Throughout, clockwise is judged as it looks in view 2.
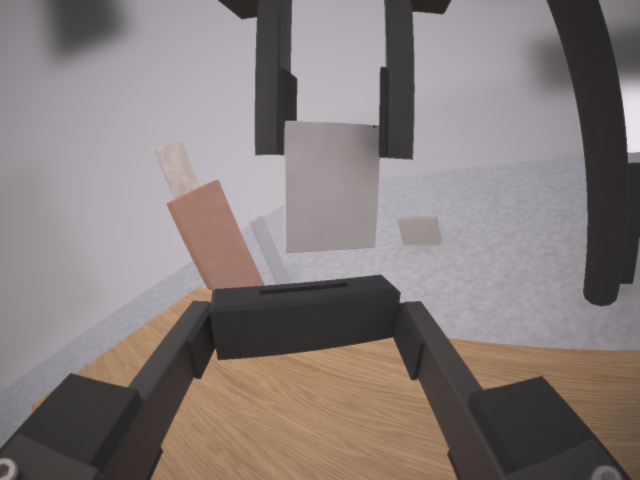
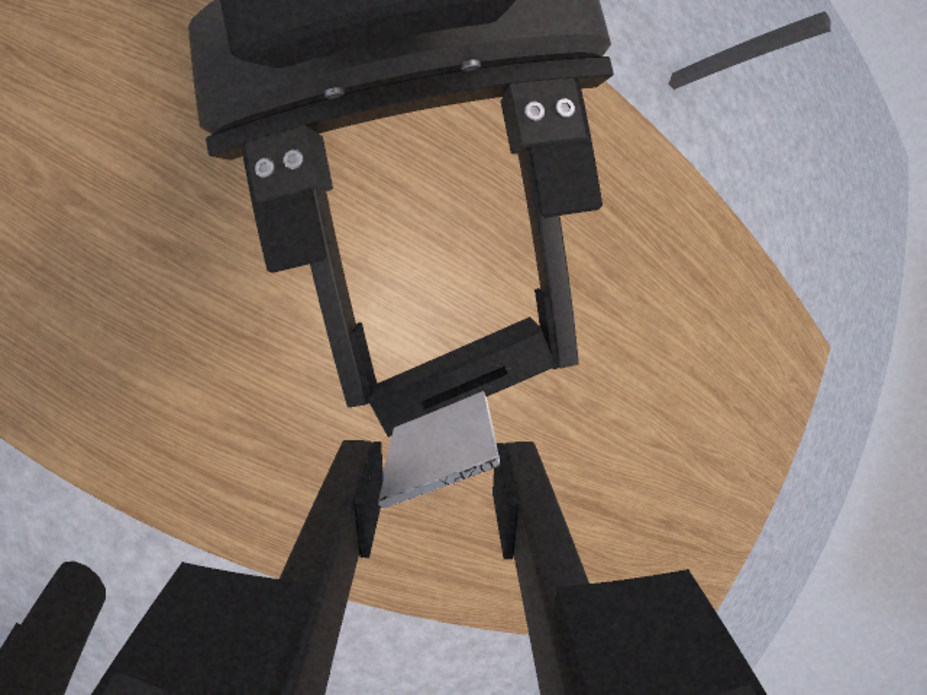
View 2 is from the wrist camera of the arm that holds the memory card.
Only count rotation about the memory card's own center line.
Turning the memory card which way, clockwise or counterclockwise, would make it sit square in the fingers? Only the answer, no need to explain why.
Clockwise

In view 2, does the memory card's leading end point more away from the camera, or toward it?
Away
